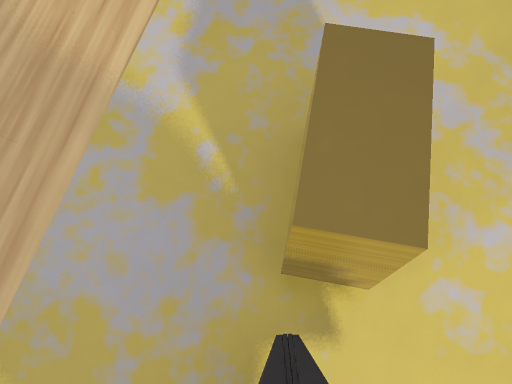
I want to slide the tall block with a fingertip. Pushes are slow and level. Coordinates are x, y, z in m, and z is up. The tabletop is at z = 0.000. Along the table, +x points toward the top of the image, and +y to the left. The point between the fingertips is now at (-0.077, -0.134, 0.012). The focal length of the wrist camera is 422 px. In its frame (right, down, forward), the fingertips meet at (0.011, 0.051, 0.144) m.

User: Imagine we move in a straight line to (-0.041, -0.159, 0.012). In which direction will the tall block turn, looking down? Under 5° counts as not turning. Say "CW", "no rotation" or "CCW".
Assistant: CCW
